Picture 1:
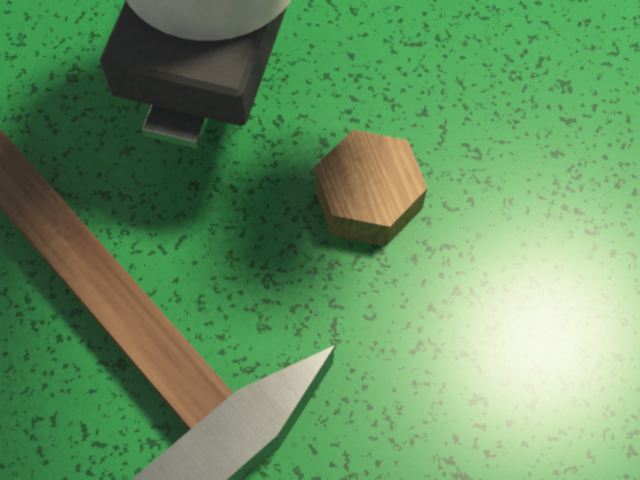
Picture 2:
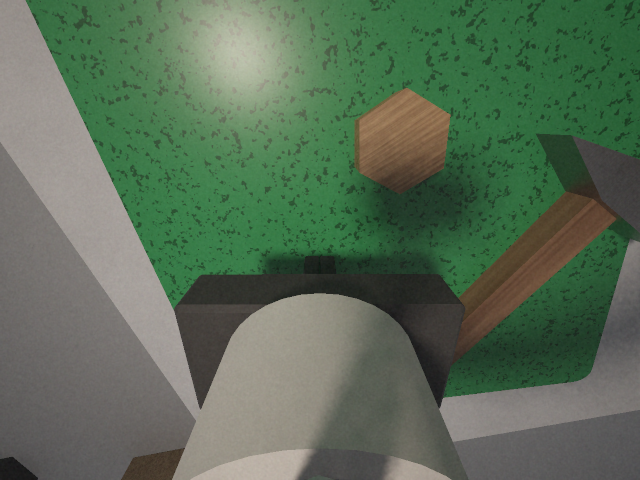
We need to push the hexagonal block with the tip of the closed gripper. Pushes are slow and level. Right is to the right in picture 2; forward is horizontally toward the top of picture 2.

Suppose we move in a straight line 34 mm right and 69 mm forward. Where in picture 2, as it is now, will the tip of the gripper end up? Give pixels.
(381, 164)

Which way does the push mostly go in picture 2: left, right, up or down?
up

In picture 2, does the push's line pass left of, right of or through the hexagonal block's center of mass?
Through it

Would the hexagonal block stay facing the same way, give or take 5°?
Yes

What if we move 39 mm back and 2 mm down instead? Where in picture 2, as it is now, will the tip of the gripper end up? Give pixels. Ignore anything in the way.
(319, 319)

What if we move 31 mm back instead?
(319, 312)
